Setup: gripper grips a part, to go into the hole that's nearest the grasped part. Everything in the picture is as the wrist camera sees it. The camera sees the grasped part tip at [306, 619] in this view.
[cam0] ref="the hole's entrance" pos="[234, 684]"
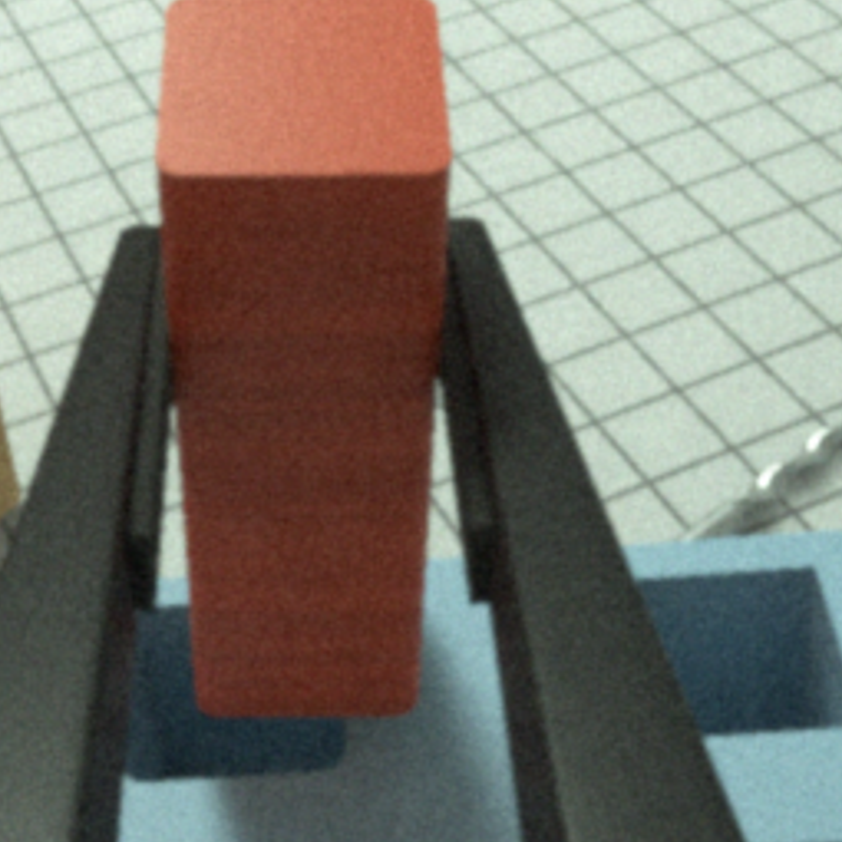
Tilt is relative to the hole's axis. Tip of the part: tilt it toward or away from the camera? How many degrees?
Toward, 7°
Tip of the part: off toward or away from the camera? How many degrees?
Away, 7°
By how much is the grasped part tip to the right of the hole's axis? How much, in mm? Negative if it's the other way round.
8
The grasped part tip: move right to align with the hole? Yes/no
no
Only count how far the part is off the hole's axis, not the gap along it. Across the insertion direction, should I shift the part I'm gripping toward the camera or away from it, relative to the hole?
I should shift it toward the camera.
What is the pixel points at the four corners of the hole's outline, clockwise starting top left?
[132, 607], [338, 593], [346, 769], [119, 784]
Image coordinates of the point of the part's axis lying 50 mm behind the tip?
[303, 273]
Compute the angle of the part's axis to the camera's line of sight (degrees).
34°
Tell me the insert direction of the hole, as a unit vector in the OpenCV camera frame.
[0.10, 0.83, 0.54]
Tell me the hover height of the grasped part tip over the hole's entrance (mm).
6 mm
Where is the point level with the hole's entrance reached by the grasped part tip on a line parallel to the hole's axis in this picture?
[311, 656]
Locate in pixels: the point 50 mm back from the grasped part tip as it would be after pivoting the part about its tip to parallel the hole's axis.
[256, 228]
